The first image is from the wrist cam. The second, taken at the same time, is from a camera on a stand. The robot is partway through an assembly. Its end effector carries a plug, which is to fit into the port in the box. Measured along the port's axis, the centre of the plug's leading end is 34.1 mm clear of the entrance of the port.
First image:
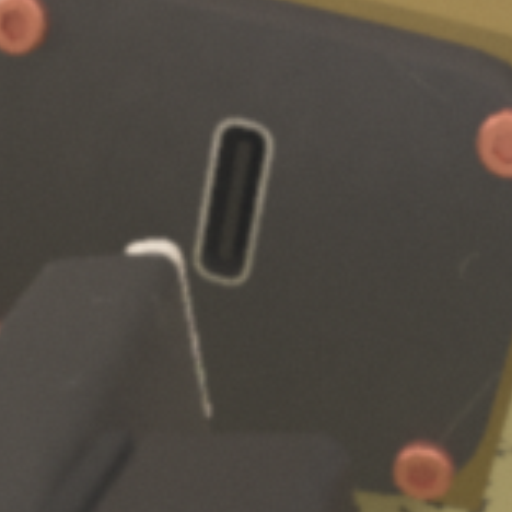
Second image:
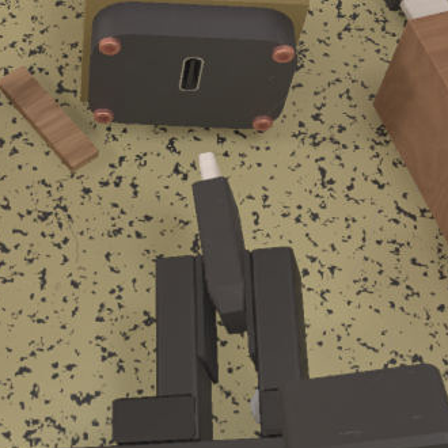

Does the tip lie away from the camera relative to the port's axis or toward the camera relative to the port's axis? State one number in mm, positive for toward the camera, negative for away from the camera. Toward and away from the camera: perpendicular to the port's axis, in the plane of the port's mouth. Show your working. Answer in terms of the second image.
The second image: tip at (210, 166), port at (191, 74)
The first image: tip at (168, 337), port at (232, 203)
Let g be the gap along the axis, d the offset away from the second image's camera, and s the offset to the right in the second image
s ≈ 4.9 mm
In the second image it looks 27.4 mm out along the axis: 0.82 g + 0.58 d = 27.4
In the first image it looks 3.4 mm across the axis (right is positive): 0.61 d + 0.79 s = 3.4
Solving: g = 34.0 mm, d = -0.8 mm
Final answer: +0.8
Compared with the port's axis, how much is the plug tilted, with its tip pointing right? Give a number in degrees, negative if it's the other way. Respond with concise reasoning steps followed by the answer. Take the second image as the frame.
Tip at (210, 166)
30 mm back along its center line: (225, 257)
If it were straight, that would be at (213, 257)
The difference has a component of 11.7 px right
At about 3.56 px/mm, that's 11.7 / 3.56 = 3.3 mm
Its tail end leans asin(3.3 / 30) = 6° that way, so its tip points left
Final answer: -6
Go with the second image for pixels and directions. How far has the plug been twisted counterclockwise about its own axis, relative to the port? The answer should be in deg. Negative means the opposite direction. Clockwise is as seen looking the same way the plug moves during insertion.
+18
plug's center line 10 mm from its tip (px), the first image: (138, 397)
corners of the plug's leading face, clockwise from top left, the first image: (122, 242), (178, 238), (212, 426), (160, 429)
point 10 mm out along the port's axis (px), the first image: (202, 235)
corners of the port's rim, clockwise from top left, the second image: (185, 58), (202, 58), (196, 90), (179, 89)
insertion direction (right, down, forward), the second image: [0.03, -0.81, 0.59]
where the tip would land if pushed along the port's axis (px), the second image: (206, 72)
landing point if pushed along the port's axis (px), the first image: (277, 202)
